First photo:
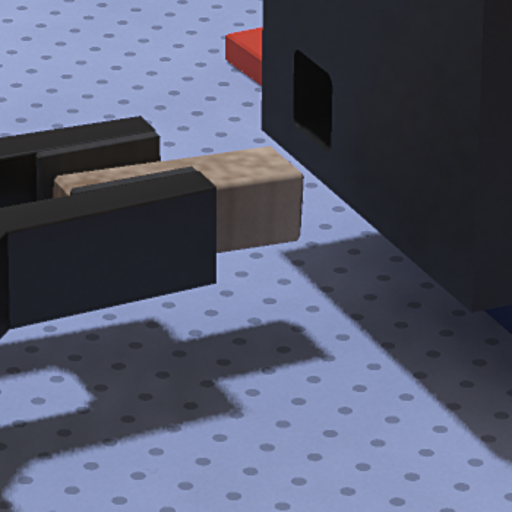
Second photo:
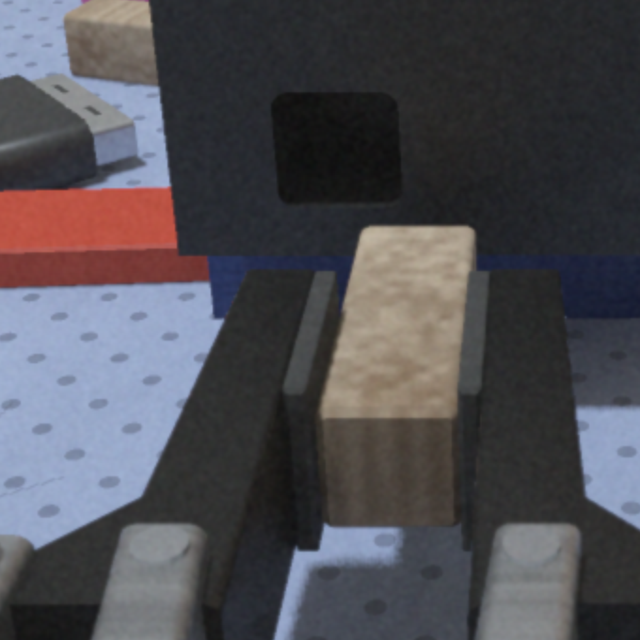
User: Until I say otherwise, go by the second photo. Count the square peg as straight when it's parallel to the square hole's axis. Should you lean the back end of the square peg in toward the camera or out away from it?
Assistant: away

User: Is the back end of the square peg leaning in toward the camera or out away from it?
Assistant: toward

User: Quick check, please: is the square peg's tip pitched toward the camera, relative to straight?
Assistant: No

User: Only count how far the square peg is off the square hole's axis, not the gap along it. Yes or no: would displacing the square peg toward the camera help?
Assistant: Yes

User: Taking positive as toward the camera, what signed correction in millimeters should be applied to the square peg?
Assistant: +9.5 mm

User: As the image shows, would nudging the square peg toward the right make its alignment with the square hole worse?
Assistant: Yes
